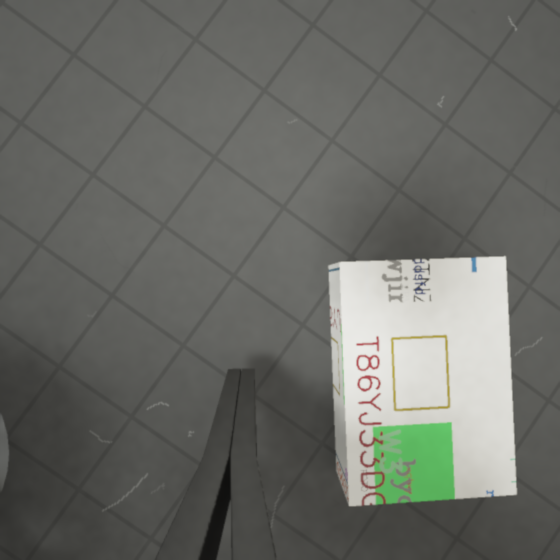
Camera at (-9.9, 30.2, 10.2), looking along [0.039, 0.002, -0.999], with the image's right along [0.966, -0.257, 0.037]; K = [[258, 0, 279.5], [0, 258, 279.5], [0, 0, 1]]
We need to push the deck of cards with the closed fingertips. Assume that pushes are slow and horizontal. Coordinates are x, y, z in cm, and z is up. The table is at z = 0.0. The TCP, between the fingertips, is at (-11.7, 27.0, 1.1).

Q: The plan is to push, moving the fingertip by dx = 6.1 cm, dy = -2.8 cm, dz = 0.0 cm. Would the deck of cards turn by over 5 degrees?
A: Yes
